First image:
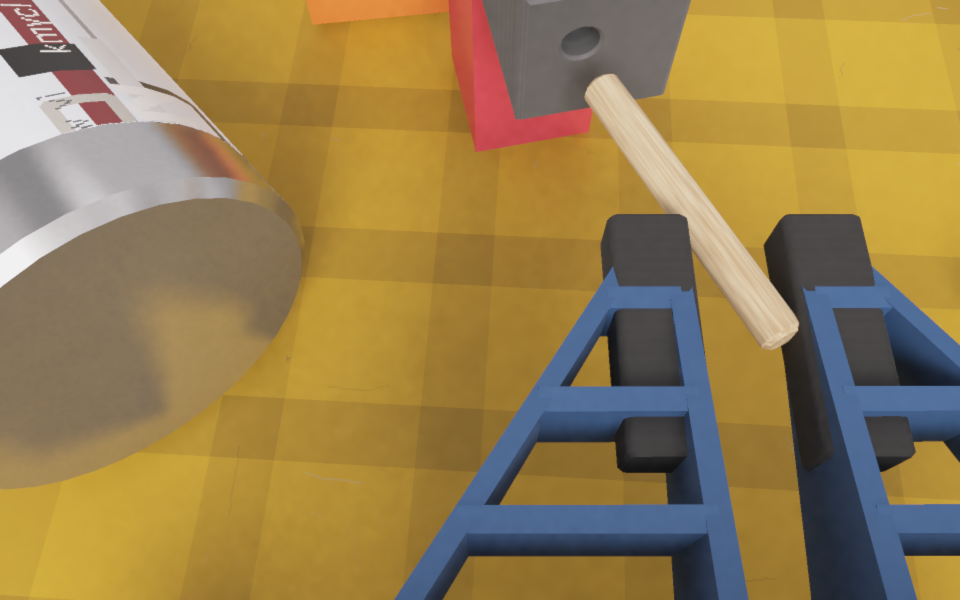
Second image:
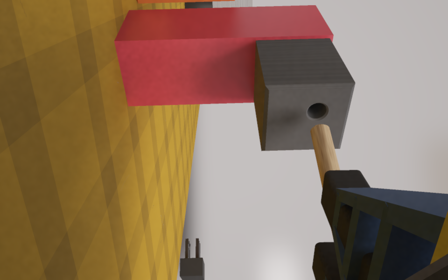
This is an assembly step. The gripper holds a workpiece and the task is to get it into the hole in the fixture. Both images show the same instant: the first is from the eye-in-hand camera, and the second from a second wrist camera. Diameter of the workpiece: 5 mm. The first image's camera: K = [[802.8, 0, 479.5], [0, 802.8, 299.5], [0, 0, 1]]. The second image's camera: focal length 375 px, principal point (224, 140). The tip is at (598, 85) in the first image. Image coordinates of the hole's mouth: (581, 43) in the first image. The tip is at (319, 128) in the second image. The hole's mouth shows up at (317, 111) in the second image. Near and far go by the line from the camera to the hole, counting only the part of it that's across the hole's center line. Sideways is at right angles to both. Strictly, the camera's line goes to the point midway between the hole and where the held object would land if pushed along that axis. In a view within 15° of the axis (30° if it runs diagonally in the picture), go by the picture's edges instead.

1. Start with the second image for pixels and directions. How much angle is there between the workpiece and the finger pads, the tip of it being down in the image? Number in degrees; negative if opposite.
-26.4
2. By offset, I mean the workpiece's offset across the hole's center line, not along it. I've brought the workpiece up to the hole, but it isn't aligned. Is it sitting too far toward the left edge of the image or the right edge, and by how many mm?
The left edge, 1.0 mm
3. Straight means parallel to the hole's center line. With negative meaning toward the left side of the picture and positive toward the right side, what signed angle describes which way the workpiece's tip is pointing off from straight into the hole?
+5.4°
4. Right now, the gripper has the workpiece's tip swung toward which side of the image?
Right
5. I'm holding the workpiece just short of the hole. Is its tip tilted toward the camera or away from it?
Toward the camera.
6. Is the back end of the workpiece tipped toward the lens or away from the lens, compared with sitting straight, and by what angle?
Away from the lens, 13.7°
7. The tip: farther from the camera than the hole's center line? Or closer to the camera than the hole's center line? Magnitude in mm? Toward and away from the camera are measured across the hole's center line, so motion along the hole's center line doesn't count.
0.3 mm farther
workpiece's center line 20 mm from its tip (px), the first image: (681, 199)
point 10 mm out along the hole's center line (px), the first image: (601, 101)
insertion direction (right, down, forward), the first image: [-0.20, -0.88, 0.43]
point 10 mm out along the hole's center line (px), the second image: (325, 133)
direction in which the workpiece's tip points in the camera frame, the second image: [-0.03, -0.81, 0.59]
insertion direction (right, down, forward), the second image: [-0.02, -0.63, 0.77]
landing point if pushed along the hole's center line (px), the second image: (314, 113)
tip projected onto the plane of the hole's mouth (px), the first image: (585, 47)
